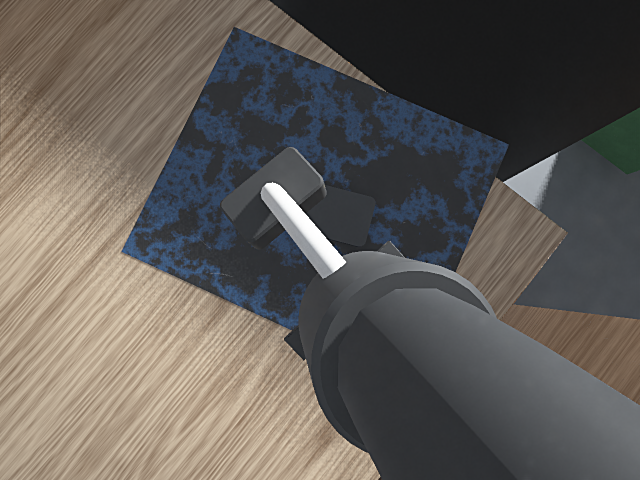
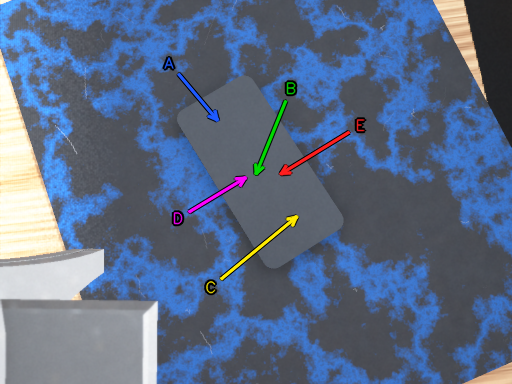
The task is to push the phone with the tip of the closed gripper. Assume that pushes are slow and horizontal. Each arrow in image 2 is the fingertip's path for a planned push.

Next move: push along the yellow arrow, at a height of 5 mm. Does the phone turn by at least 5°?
Yes
